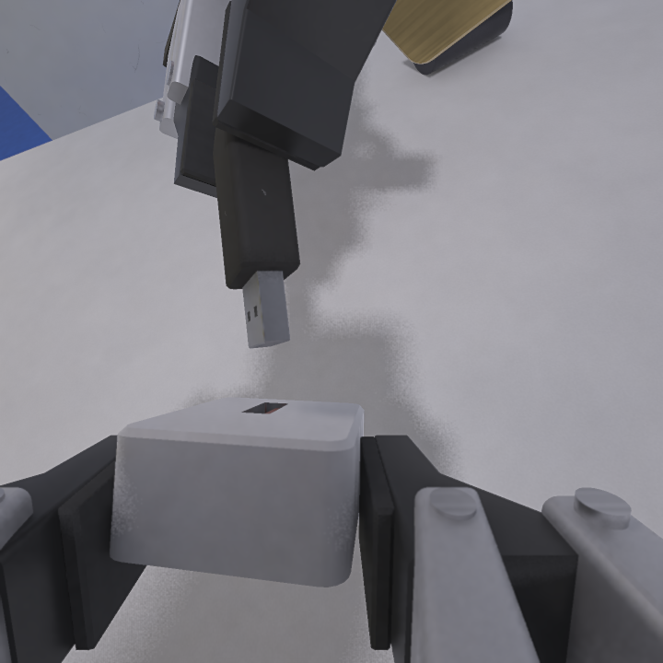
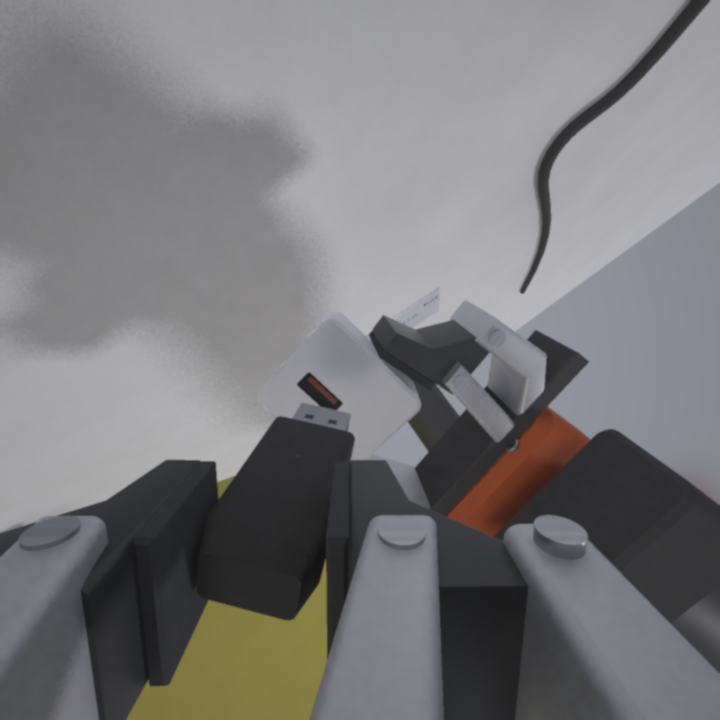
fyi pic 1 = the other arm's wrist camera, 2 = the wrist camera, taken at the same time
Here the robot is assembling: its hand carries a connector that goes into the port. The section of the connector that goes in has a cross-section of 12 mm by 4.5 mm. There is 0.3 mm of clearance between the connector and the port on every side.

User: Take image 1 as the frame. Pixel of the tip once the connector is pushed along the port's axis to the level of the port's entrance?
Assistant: (265, 410)
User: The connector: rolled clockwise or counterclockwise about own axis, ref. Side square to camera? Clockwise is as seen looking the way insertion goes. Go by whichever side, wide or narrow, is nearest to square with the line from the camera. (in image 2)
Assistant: counterclockwise
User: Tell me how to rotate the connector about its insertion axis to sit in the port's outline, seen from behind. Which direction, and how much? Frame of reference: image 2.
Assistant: Clockwise, 33 degrees
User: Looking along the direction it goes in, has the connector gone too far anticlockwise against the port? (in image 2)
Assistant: Yes
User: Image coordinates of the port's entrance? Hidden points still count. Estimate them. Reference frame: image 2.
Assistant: (319, 393)
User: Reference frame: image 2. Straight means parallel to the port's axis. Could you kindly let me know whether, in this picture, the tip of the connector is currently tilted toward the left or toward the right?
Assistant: The tip is tilted toward the right.
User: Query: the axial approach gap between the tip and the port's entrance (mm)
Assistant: 11 mm
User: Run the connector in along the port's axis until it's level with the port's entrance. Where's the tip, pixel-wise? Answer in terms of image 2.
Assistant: (330, 399)
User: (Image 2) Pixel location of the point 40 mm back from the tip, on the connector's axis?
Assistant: (262, 553)
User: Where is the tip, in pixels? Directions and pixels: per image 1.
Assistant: (268, 345)
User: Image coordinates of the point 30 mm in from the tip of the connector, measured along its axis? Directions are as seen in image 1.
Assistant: (250, 183)
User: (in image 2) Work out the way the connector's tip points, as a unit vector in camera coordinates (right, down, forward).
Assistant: [0.13, -0.33, 0.93]
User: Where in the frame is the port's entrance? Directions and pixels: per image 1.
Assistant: (266, 407)
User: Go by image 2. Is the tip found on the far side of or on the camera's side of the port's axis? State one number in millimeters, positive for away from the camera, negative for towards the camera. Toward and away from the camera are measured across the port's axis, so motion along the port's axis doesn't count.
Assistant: 1
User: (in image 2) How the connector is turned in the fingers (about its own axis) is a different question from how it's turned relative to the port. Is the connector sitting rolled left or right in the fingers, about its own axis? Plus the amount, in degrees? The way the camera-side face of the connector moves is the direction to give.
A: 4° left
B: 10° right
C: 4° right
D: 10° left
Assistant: B
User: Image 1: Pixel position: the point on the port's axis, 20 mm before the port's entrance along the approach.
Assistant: (271, 299)
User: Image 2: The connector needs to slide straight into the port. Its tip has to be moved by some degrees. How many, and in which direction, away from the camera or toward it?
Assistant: 8 degrees, away from the camera.
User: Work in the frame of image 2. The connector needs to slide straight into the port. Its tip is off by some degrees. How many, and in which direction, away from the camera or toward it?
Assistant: 8 degrees, toward the camera.
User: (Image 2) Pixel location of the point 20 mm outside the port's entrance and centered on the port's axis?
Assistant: (307, 423)
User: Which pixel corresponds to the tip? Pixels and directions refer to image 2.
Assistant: (325, 415)
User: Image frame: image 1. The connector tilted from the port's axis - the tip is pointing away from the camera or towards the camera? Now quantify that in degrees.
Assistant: towards, 2°
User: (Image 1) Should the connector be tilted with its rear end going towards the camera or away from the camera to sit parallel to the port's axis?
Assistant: towards
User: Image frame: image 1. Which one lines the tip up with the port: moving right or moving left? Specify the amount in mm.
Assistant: 0 mm
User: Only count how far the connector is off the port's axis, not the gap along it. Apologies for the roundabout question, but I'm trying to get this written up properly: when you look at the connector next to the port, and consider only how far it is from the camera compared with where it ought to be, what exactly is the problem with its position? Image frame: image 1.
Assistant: It's too close to the camera
